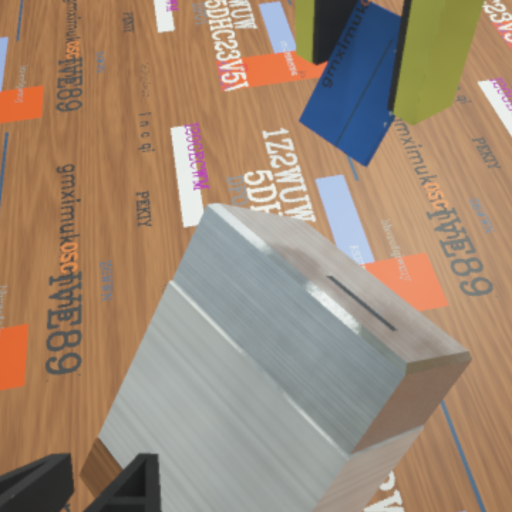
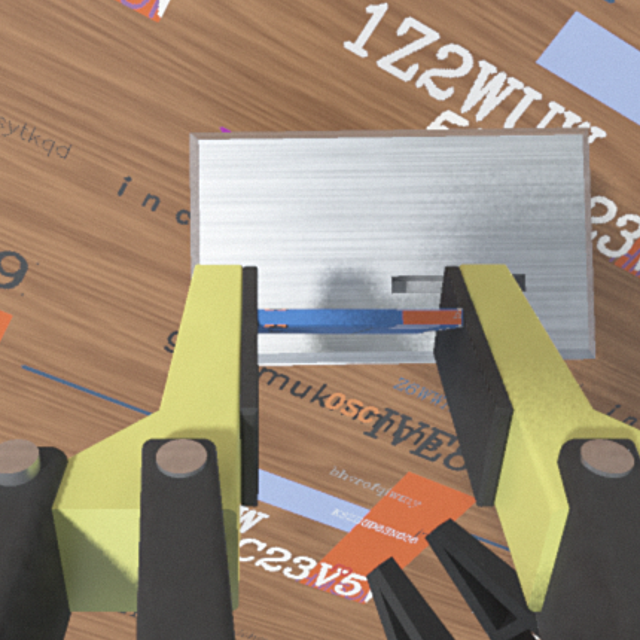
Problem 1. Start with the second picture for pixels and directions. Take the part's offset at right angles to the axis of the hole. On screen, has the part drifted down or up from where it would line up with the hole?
Down
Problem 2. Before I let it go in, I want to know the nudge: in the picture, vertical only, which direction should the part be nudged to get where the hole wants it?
Up
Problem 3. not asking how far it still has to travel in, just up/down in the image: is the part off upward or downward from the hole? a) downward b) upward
a
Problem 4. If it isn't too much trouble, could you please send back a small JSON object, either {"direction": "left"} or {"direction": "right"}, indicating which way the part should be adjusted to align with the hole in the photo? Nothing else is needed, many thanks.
{"direction": "right"}
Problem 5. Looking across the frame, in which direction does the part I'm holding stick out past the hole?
To the left.
